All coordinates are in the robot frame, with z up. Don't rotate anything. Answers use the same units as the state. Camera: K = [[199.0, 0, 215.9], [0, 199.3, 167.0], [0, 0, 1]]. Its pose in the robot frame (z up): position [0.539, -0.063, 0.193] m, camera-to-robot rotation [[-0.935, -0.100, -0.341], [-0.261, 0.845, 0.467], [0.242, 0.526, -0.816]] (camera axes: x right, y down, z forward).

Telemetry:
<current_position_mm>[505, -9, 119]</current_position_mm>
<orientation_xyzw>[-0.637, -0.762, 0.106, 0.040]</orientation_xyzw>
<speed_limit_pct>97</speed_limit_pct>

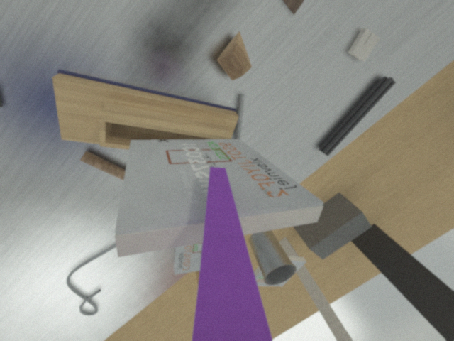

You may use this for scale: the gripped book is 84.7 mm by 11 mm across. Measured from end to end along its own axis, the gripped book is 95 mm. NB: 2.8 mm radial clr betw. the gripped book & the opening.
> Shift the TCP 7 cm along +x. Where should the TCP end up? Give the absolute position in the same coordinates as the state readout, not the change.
[575, -9, 119]
